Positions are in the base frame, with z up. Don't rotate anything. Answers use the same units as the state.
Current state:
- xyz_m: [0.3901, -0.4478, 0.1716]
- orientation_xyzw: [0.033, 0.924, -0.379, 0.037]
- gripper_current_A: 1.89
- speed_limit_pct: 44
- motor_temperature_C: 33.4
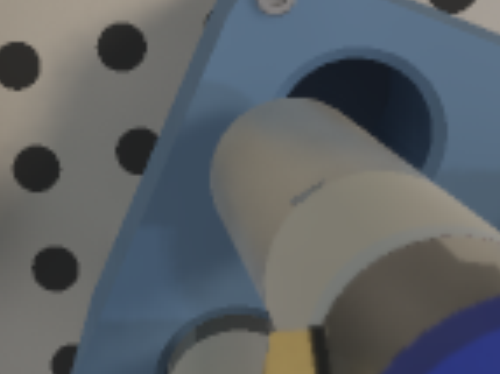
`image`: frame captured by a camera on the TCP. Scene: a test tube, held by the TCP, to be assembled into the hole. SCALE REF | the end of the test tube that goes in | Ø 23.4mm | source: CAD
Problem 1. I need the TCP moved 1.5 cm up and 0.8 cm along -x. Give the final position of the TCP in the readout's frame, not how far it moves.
[0.3821, -0.4478, 0.1866]
